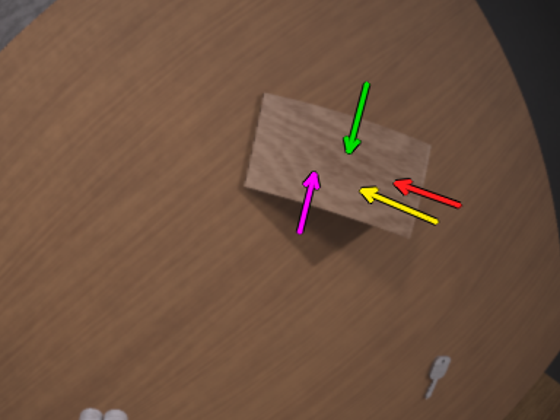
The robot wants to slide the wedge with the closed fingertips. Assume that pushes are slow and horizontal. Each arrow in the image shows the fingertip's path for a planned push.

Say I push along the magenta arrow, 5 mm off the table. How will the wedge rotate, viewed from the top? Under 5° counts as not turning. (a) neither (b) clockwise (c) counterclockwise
b

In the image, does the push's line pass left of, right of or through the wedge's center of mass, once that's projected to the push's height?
Left of it

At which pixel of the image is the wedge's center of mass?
[354, 169]

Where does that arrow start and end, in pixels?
From [299, 231] to [314, 174]
